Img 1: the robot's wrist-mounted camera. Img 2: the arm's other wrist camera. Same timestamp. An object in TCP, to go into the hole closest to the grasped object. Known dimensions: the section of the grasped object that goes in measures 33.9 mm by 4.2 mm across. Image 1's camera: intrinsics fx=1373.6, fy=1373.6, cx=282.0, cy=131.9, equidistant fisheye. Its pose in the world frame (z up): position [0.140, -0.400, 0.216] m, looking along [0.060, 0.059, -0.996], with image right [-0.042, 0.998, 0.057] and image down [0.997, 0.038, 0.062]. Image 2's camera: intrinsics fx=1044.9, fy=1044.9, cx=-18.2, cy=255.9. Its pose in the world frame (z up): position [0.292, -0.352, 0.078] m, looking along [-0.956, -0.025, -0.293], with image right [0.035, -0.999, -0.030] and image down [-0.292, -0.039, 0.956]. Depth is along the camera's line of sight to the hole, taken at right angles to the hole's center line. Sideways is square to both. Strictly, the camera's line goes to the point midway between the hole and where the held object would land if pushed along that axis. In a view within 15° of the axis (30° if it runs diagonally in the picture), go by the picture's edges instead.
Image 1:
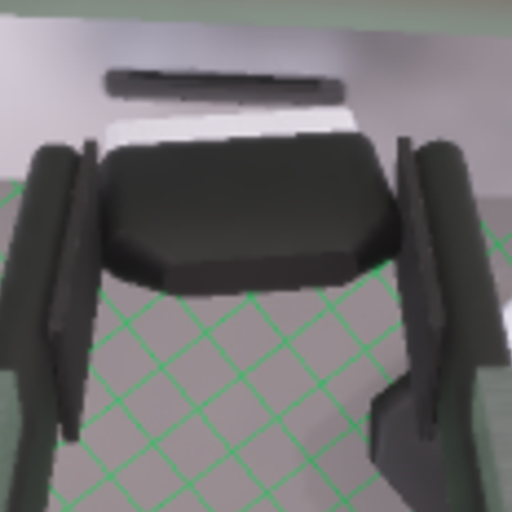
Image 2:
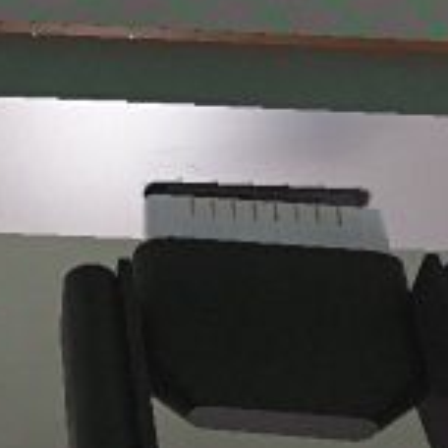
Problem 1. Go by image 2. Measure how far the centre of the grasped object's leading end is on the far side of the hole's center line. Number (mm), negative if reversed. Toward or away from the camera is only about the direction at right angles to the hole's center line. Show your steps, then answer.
Image 2: leading end at (261, 210), hole at (256, 195)
Image 1: leading end at (230, 126), hole at (224, 88)
Let g be the gap along the axis, d the offset away from image 2's camera, and s the offset to the right in image 2
s ≈ 0.2 mm
In image 2 it looks 2.2 mm out along the axis: 0.7 g + 0.71 d = 2.2
In image 1 it looks 5.3 mm out along the axis: 0.48 g - 0.82 d + 0.32 s = 5.3
Solving: g = 6.0 mm, d = -2.9 mm
Answer: -2.9
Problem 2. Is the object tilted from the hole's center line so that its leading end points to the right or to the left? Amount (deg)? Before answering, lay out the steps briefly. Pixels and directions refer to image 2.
Leading end at (261, 210)
30 mm back along its center line: (277, 380)
If it were straight, that would be at (303, 376)
The difference has a component of 26.0 px to the left
At about 8.26 px/mm, that's 26.0 / 8.26 = 3.1 mm
Its rear end leans asin(3.1 / 30) = 6° that way, so its leading end points to the right
Answer: right, 6°
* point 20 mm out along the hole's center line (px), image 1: (223, 162)
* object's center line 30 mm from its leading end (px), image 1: (255, 244)
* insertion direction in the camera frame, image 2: [0.01, -0.72, 0.69]
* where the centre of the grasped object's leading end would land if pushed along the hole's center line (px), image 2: (254, 182)
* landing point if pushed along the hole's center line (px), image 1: (230, 105)
